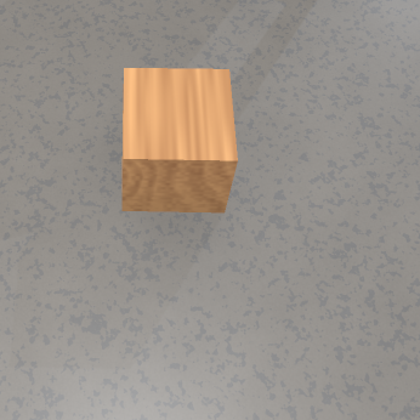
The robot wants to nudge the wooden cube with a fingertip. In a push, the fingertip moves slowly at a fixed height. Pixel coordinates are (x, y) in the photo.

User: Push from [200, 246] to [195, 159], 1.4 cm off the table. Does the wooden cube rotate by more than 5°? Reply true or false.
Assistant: true
